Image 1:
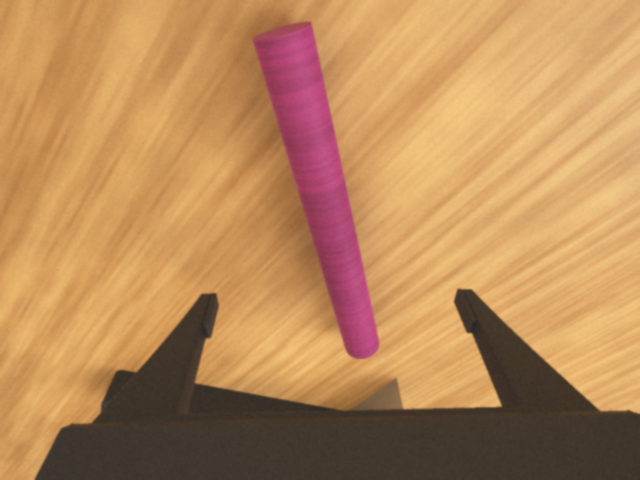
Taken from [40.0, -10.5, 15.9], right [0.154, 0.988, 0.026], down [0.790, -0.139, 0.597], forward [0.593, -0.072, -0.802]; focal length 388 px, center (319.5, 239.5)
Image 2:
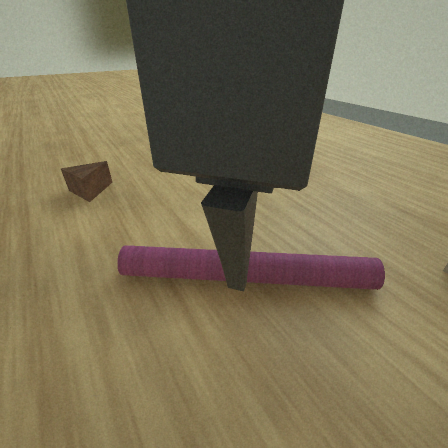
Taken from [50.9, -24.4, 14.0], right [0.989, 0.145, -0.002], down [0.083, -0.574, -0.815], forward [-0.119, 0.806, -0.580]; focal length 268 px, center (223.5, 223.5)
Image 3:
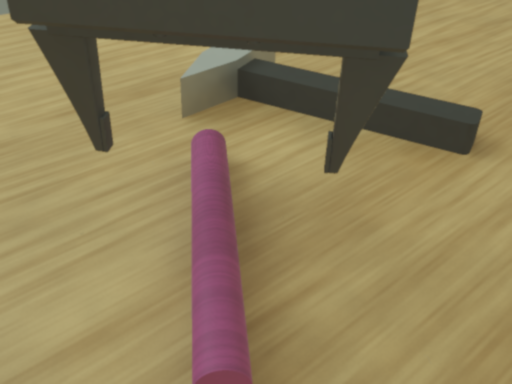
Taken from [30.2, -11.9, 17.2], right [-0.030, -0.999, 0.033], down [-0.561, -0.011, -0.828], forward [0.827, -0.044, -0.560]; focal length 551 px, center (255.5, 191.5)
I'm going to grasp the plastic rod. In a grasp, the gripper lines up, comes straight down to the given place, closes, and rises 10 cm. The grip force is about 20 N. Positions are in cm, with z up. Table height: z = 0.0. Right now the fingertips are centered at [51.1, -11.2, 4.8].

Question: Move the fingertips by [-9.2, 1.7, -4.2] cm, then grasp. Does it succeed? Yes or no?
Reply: No

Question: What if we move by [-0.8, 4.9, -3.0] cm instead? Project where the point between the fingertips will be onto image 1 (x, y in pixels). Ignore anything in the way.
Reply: [440, 221]

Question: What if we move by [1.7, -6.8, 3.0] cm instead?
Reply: [168, 408]

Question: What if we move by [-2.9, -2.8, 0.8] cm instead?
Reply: [248, 264]

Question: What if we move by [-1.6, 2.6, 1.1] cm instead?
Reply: [407, 277]

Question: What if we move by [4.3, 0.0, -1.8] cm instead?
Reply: [346, 331]

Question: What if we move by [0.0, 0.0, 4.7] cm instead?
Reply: [347, 408]
